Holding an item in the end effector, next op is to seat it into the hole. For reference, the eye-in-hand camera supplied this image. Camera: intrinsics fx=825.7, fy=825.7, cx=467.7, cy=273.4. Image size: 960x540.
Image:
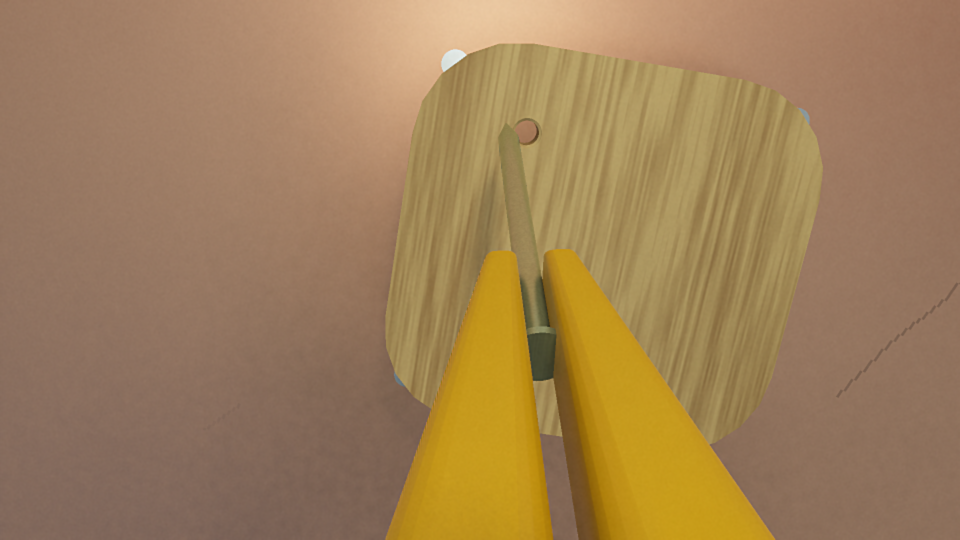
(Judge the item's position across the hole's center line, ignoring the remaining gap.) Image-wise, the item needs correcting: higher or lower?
Lower
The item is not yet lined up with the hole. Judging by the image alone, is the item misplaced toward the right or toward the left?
Toward the left
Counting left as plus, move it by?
-4.1 mm
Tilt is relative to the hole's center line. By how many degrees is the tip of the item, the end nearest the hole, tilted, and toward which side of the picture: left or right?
2° to the left
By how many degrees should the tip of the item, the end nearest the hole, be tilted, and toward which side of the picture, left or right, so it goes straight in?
2° to the right
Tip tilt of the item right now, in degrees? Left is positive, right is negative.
+2°
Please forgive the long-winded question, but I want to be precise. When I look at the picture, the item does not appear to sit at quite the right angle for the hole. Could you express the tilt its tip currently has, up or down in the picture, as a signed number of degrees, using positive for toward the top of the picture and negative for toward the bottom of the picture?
+24°
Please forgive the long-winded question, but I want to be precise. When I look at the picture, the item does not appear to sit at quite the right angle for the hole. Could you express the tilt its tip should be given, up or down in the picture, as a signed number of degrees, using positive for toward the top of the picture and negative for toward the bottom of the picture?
-24°
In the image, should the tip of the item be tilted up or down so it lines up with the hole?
down
